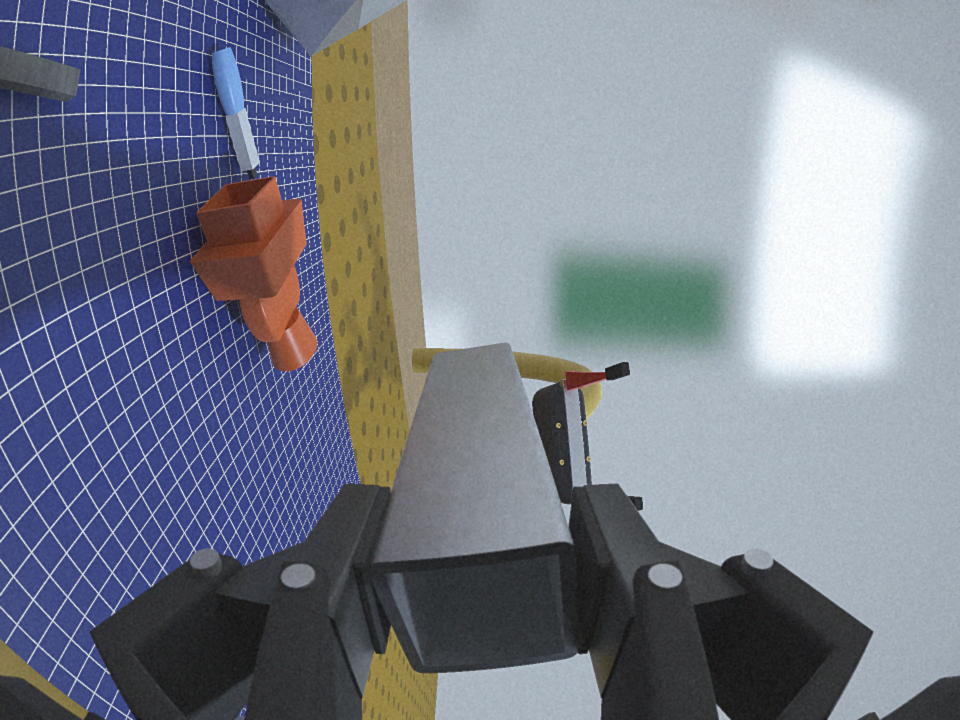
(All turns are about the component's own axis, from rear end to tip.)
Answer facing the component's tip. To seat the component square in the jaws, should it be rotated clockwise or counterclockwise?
Counterclockwise

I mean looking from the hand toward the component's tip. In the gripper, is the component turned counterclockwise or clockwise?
Counterclockwise

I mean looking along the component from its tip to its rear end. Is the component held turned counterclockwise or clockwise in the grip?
Clockwise
